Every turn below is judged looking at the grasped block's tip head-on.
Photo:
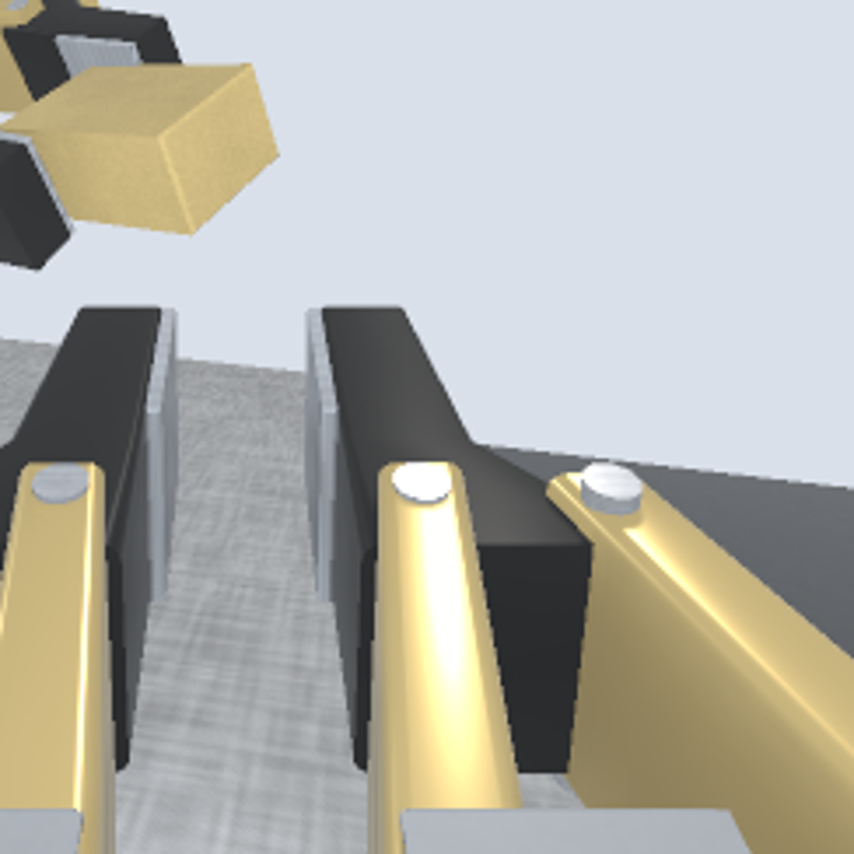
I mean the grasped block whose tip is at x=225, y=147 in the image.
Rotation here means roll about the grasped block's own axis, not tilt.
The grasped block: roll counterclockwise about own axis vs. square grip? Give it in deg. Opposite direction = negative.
-8

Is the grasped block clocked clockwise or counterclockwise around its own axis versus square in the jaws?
Clockwise
